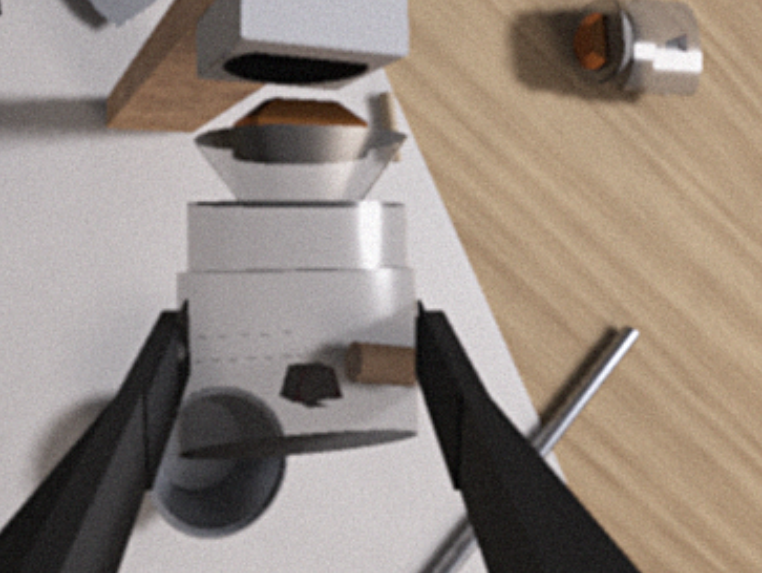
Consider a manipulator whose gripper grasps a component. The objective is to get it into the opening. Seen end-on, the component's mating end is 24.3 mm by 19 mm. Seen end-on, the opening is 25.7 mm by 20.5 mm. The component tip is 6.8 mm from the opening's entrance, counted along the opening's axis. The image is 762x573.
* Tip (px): (299, 102)
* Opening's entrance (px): (295, 68)
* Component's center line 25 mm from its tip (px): (301, 242)
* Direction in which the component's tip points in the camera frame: [-0.01, -0.99, 0.10]
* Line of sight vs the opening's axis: 75.8°
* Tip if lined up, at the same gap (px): (295, 104)
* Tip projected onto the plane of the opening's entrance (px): (299, 65)
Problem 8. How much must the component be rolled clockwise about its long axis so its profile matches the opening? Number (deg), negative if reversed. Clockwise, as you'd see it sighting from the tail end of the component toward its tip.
1.7
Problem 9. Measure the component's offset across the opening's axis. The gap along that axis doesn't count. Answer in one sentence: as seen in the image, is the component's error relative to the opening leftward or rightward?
Its error is rightward.
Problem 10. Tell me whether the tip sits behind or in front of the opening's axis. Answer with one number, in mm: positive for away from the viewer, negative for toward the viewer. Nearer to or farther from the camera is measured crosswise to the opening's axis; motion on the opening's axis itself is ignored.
-2
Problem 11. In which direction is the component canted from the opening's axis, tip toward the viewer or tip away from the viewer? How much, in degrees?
0.3° toward
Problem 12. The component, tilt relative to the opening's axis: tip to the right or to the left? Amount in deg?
0.8° left
